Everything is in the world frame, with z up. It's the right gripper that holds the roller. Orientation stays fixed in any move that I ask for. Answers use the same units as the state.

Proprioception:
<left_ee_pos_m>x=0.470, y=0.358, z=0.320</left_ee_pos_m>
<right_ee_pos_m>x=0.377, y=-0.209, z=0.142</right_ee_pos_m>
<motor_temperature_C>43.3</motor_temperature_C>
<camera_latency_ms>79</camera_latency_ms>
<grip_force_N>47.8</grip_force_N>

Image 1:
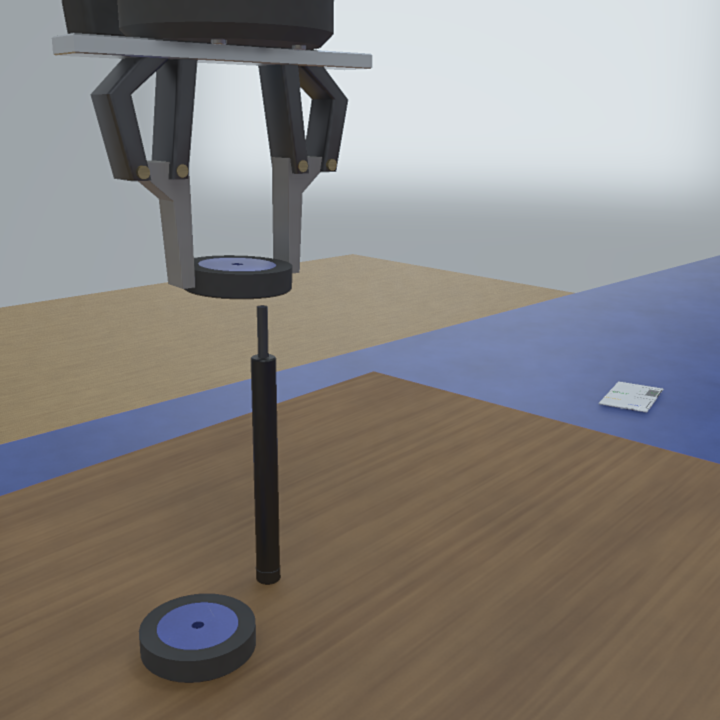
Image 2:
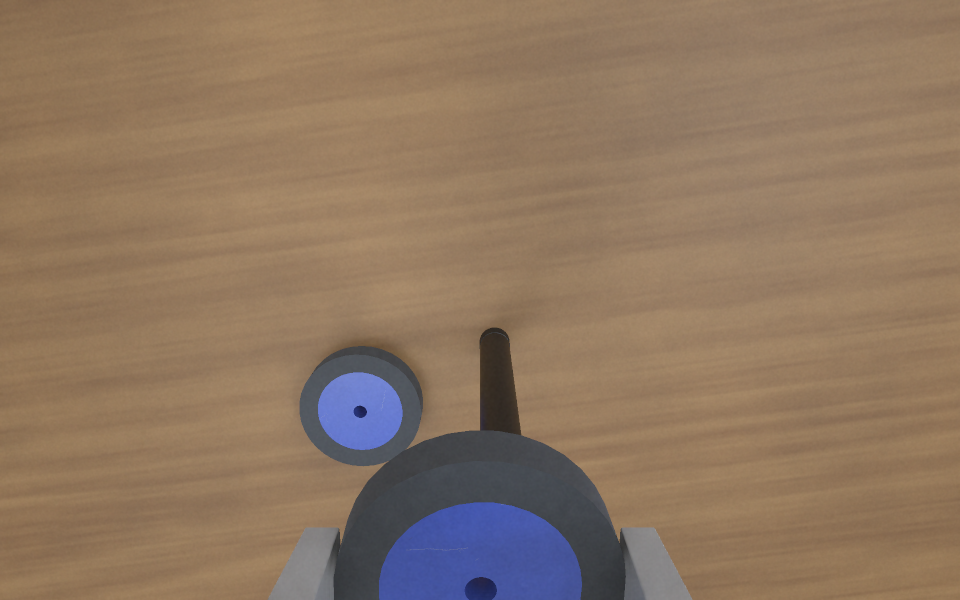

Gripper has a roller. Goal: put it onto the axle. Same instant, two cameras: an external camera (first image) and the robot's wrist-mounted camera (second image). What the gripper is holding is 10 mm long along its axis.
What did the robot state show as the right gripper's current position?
x=0.377, y=-0.209, z=0.142
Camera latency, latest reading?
79 ms
